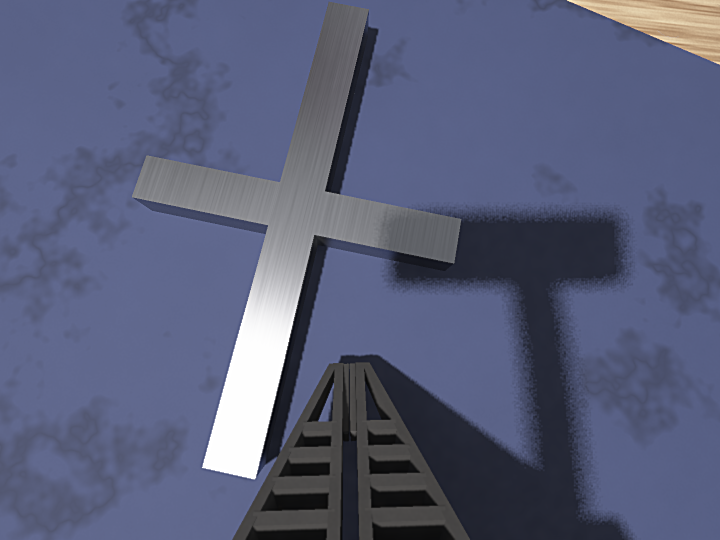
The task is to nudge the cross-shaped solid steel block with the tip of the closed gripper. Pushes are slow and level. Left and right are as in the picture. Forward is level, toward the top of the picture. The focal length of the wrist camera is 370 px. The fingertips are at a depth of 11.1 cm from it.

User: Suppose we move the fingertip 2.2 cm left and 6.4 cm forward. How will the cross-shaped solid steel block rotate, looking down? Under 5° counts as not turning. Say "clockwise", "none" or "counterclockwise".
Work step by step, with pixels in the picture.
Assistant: The push goes from (349, 367) to (283, 169).
In the picture, it goes mostly up.
The center of mass is at (299, 214).
The push's line passes through the center of mass.
Pushing up, through the center of mass, slides it with almost no turn.
Answer: none
